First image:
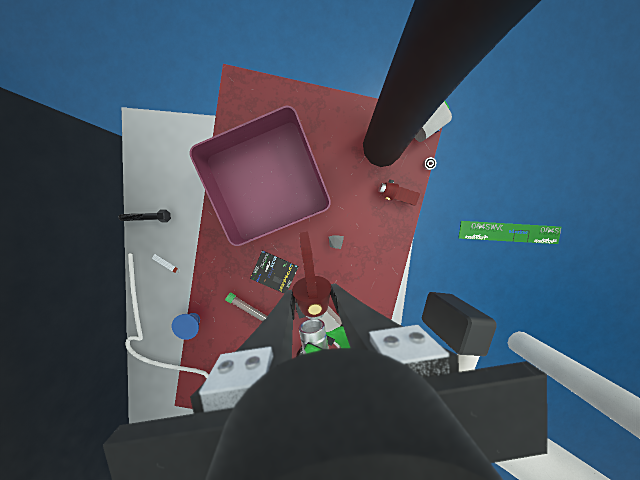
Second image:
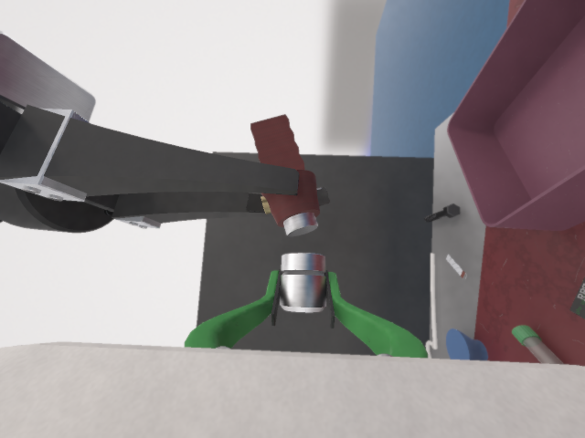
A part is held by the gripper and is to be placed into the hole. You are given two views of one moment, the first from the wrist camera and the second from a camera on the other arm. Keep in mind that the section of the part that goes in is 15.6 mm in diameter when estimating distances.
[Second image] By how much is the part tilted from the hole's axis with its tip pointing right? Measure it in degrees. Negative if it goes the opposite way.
18

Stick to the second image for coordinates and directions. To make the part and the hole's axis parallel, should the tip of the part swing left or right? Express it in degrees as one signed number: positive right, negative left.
-18

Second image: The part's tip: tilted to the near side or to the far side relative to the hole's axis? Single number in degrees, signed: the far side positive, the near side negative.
1

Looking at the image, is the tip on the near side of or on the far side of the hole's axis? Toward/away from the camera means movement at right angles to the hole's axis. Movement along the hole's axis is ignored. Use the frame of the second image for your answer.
near side
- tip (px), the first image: (315, 312)
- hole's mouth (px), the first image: (311, 325)
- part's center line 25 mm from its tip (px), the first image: (311, 287)
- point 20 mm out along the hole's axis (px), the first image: (307, 302)
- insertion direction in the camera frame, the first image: [0.16, 0.97, 0.19]
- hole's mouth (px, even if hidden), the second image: (303, 255)
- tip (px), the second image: (302, 231)
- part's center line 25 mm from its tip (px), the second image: (288, 185)
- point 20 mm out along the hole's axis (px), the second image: (304, 216)
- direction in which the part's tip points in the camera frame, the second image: [0.28, 0.92, -0.29]
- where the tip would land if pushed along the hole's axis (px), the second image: (302, 254)
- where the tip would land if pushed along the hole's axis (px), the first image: (317, 325)

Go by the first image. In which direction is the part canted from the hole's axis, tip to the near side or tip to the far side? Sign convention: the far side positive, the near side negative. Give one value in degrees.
18

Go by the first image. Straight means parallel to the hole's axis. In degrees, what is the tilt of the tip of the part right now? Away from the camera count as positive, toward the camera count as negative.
+18°
